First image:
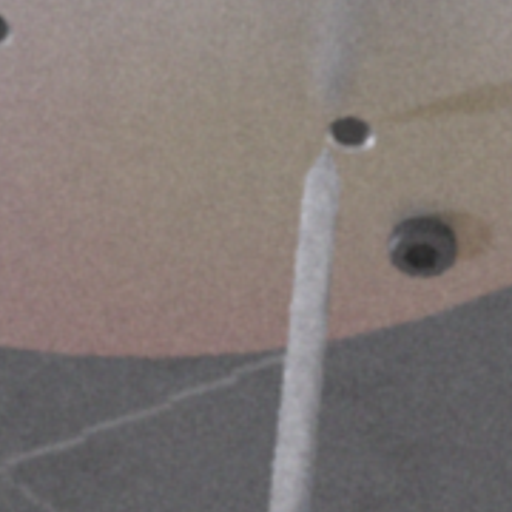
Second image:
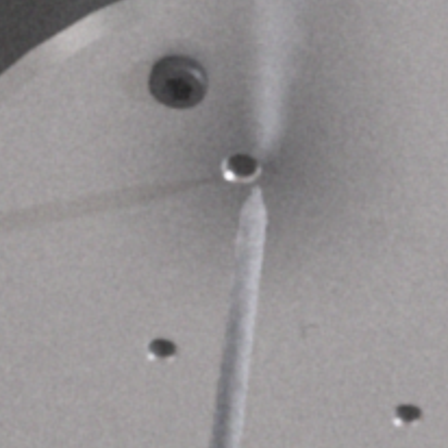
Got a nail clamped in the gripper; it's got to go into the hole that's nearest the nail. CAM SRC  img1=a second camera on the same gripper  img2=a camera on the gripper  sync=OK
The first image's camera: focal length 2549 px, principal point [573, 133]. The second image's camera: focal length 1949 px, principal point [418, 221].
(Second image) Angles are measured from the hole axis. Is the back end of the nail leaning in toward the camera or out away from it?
away

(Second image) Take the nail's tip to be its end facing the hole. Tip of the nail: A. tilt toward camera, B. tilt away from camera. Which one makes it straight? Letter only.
B

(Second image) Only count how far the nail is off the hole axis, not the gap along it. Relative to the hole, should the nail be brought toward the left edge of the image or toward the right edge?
It should be brought toward the left edge.

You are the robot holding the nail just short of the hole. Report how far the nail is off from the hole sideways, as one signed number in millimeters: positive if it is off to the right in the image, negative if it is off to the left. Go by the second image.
+1.4 mm

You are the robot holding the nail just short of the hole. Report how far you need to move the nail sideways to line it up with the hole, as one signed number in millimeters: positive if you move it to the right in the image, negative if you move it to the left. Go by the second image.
-1.4 mm
